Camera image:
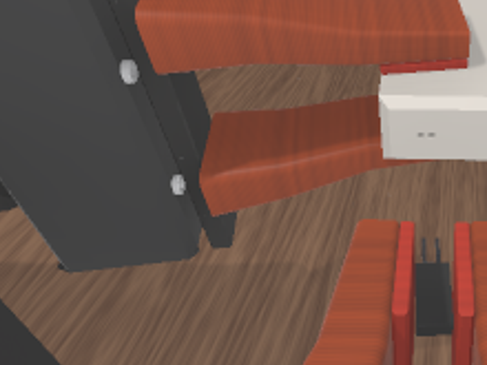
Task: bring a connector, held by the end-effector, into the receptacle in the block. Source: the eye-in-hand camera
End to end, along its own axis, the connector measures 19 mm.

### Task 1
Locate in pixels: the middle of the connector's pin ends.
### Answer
(430, 239)
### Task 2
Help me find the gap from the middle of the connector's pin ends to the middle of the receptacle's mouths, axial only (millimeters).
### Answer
29.1 mm
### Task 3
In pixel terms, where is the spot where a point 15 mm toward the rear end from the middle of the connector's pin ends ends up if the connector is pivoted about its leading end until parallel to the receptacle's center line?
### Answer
(428, 311)
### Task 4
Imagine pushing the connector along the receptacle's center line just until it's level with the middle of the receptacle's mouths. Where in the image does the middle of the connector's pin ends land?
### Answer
(432, 135)
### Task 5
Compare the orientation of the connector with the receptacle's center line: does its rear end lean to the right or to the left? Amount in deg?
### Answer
right, 3.4°
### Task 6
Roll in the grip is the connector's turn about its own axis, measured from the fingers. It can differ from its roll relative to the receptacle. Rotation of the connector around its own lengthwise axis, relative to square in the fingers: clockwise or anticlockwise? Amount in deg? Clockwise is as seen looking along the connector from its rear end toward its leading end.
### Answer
Can't tell exactly from this view: probably between 40.0° clockwise and 7.0° anticlockwise. I'd look again from closer, or from another side.
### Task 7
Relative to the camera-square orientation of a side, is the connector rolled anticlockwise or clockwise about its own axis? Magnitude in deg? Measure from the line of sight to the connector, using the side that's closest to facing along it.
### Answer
Can't tell exactly from this view: probably between 14.0° clockwise and 34.0° anticlockwise. I'd look again from closer, or from another side.
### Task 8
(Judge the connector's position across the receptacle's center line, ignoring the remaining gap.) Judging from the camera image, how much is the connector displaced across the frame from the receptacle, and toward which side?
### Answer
1.5 mm toward the right
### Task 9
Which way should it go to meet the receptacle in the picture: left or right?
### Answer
Left
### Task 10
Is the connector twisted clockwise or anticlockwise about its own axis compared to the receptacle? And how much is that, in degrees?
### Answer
Unclear from this view: somewhere between 39.0° clockwise and 9.0° anticlockwise. I'd look again from closer, or from another side.
